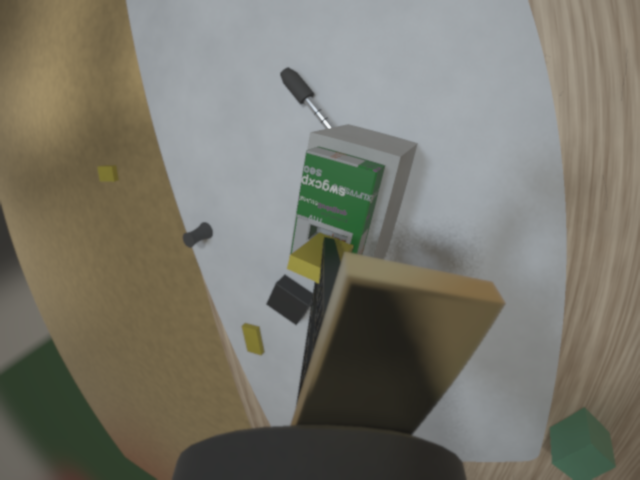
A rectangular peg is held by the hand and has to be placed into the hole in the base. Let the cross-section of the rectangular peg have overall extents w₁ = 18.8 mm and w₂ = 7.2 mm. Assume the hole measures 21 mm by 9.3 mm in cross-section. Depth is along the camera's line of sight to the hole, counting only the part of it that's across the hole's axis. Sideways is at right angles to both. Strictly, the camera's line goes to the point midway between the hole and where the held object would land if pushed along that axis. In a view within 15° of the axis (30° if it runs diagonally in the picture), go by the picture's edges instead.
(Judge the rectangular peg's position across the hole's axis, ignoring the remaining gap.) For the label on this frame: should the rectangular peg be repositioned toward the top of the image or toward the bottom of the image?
Top
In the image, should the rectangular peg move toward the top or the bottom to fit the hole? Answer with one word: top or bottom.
top
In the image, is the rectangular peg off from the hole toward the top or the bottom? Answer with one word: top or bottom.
bottom
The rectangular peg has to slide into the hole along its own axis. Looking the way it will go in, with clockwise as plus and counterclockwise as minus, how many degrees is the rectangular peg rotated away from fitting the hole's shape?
+3°
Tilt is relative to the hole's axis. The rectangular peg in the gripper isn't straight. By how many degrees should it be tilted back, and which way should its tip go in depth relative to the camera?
5°, tip toward the camera
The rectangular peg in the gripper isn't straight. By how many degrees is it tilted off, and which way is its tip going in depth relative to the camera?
5°, tip away from the camera
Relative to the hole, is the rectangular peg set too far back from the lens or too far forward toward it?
Too far forward toward the lens, 3 mm.
